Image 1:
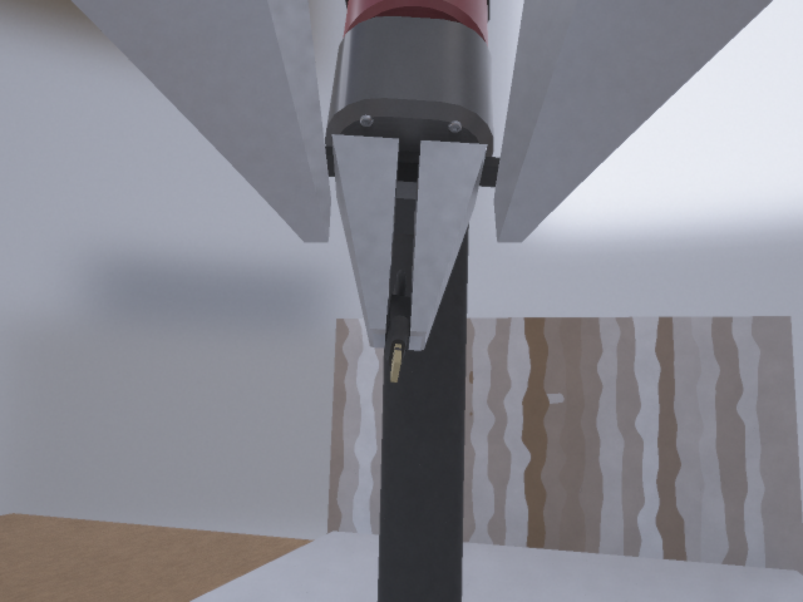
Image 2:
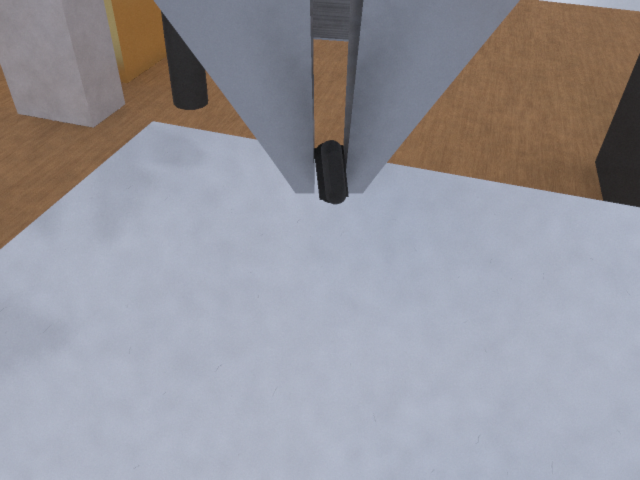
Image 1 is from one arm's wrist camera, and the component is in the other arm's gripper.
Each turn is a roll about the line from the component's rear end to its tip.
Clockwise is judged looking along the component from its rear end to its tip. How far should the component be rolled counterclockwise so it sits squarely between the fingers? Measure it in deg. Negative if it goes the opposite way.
-7
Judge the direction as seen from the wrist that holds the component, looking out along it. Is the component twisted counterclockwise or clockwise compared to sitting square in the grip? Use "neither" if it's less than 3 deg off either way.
counterclockwise
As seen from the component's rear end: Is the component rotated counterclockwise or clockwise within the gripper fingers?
counterclockwise
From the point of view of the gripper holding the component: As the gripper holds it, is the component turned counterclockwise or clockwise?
counterclockwise
